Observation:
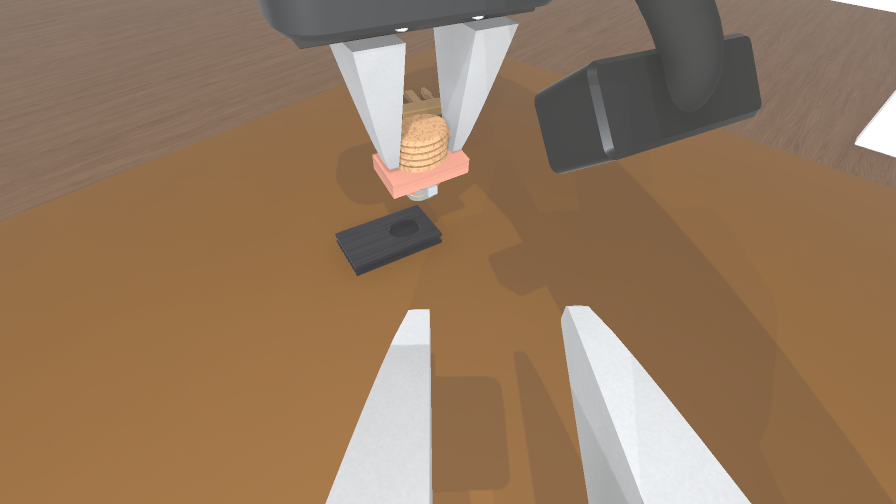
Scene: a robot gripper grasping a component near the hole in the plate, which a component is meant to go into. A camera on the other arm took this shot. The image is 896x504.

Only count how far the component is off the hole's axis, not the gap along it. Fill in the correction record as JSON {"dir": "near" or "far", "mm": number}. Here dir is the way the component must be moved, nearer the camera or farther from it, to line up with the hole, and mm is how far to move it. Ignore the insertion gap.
{"dir": "near", "mm": 6.0}
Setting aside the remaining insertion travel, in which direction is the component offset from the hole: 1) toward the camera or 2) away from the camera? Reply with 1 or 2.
2
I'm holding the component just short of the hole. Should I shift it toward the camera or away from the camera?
I should shift it toward the camera.
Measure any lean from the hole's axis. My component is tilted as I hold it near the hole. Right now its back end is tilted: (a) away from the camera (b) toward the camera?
b
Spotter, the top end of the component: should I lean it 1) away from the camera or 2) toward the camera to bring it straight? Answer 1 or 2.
1
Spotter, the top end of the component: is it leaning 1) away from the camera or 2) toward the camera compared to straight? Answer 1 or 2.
2
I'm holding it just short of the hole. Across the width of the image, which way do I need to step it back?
To the left.
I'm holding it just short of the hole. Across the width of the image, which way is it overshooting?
To the right.
